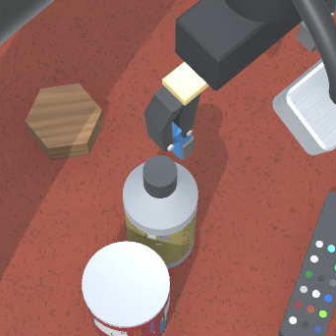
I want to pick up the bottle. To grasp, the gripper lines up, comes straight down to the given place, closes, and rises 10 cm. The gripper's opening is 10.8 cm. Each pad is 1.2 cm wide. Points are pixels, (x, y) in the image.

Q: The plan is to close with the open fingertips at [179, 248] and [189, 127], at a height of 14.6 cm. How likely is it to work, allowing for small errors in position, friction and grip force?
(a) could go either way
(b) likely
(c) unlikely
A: c
